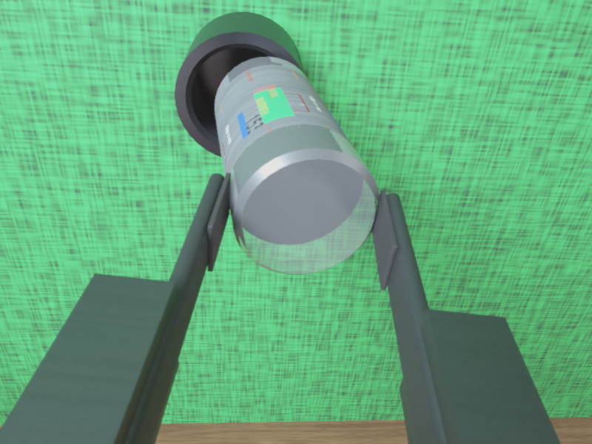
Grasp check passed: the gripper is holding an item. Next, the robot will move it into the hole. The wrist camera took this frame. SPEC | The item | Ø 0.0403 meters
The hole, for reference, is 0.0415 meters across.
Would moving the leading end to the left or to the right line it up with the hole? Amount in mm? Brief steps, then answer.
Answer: Leading end at [264, 106], hole at [242, 101]
Gap along the axis ≈ 2.6 mm
Pushed straight in, it lands at [264, 103]
Its miss has a component of 22.4 px to the right
Scale that way ≈ 2.47 px/mm
Offset = 22.4 / 2.47 = 9.1 mm
Final answer: 9.1 mm left
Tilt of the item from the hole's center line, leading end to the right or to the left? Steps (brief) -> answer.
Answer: Leading end at [264, 106]
50 mm back along its center line: [287, 163]
If it were straight, that would be at [265, 163]
The difference has a component of 21.2 px to the right
At about 3.14 px/mm, that's 21.2 / 3.14 = 6.8 mm
Its back end leans asin(6.8 / 50) = 8° that way, so its leading end points to the left
Final answer: Left
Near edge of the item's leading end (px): [266, 60]
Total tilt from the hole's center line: 8 deg
